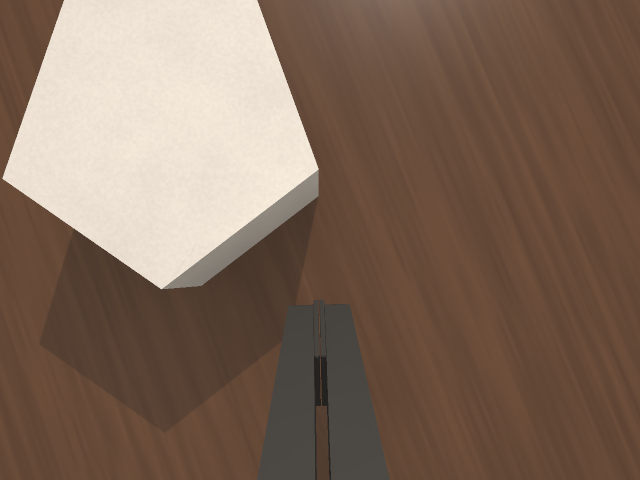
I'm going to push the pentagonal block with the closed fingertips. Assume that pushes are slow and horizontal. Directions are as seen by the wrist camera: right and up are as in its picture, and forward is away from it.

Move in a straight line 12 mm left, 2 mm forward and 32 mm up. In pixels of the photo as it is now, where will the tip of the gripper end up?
[264, 177]

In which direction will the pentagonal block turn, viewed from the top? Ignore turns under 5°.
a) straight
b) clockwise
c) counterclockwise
c

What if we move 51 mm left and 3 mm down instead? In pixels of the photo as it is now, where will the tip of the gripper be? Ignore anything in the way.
[81, 339]

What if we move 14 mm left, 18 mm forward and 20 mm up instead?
[262, 232]
